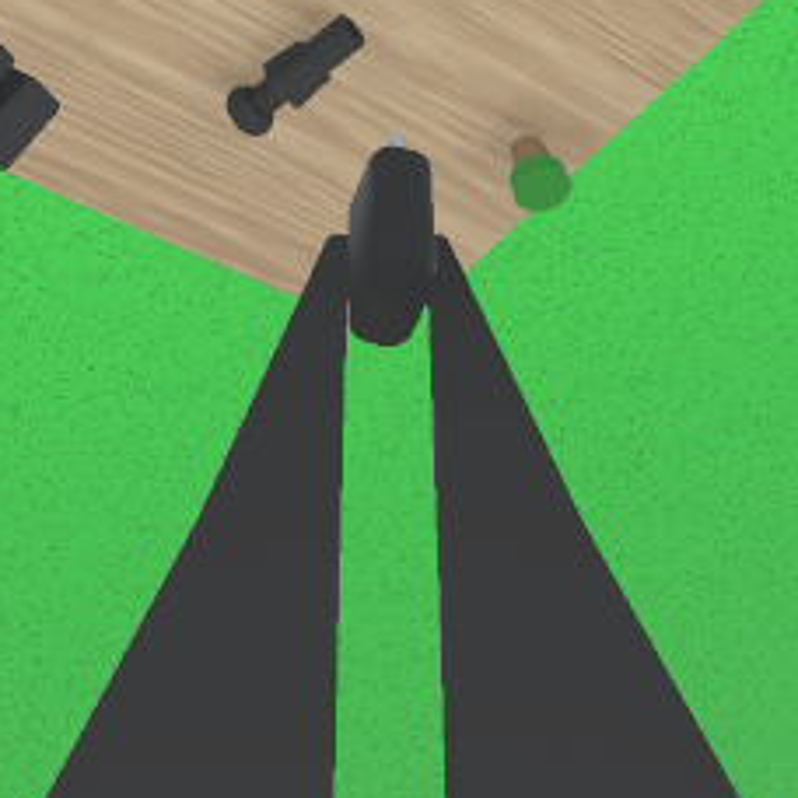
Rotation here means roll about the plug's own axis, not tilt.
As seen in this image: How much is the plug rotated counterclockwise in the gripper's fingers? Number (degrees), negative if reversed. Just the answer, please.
-18.8
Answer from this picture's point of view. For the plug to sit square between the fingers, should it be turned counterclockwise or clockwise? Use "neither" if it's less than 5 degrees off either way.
Counterclockwise
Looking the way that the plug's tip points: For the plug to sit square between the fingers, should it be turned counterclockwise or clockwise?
Counterclockwise
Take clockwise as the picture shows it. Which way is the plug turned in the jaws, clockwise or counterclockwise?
Clockwise
